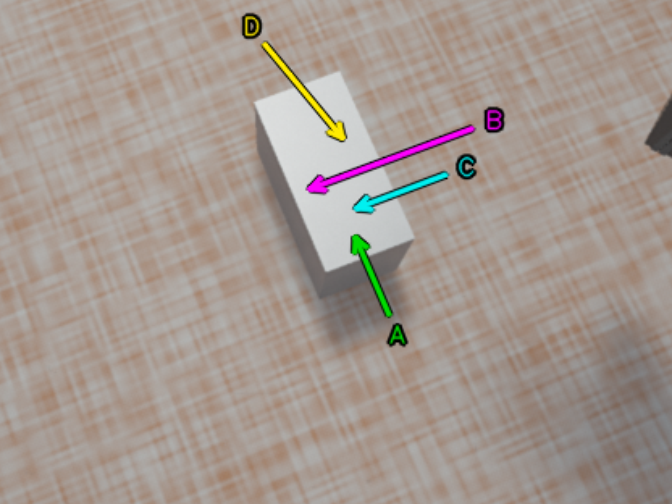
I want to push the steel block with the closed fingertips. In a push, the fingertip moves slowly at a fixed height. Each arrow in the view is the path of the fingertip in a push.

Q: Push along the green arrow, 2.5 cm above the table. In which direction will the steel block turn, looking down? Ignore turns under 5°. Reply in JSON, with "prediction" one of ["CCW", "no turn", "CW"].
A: {"prediction": "no turn"}
